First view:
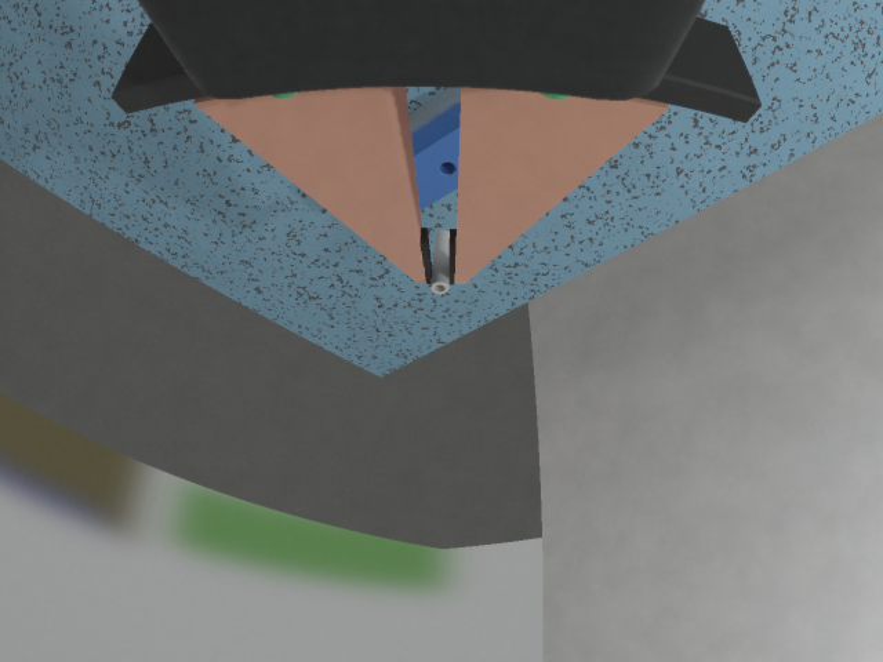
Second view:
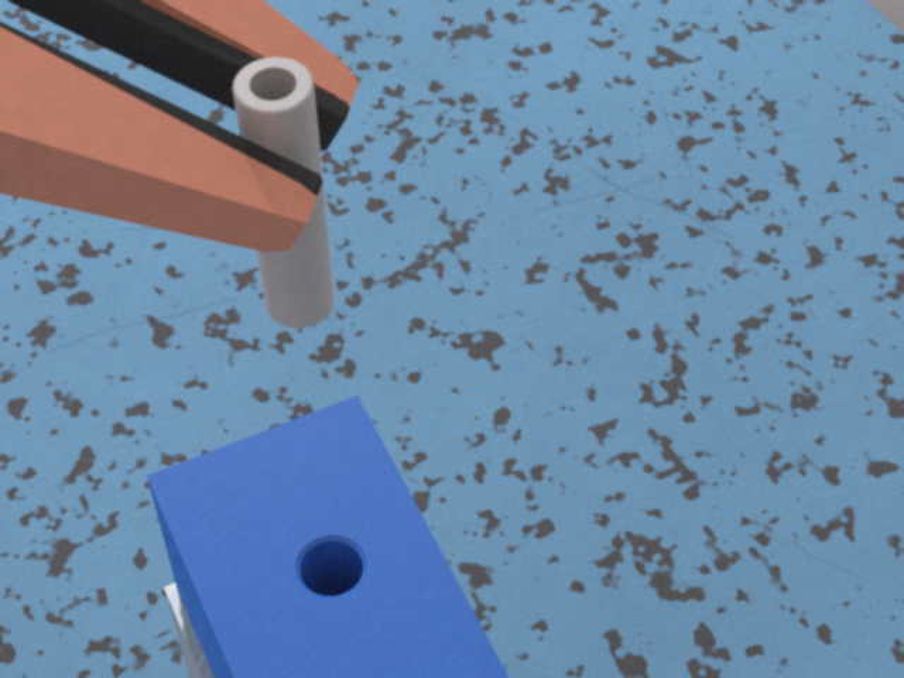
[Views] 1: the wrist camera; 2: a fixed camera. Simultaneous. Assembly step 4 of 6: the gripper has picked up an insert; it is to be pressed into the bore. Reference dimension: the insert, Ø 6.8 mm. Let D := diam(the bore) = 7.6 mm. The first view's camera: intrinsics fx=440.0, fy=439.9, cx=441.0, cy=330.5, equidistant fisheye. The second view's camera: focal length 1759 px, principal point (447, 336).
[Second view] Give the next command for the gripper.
It's lined up and straight, so guide it straight in.

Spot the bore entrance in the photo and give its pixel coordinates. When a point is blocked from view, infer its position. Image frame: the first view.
(447, 169)

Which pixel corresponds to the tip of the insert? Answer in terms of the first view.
(443, 236)

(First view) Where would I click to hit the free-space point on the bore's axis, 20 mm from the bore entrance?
(446, 192)

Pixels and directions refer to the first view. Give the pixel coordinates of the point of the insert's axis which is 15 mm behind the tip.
(441, 261)

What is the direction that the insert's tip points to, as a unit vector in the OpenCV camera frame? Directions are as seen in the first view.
[0.05, -0.81, 0.59]

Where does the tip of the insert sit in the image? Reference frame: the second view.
(299, 300)

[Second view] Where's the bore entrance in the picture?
(331, 566)

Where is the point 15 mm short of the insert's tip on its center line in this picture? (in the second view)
(286, 196)

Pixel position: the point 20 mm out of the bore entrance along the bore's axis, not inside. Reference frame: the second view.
(320, 475)

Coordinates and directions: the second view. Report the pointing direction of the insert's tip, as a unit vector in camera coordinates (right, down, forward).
[0.01, 0.61, 0.79]

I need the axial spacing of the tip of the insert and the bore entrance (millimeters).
51

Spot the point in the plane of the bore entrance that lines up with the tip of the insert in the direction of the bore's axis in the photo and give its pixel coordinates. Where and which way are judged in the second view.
(331, 566)

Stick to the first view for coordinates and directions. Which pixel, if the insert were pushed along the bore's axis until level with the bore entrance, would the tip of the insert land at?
(447, 169)
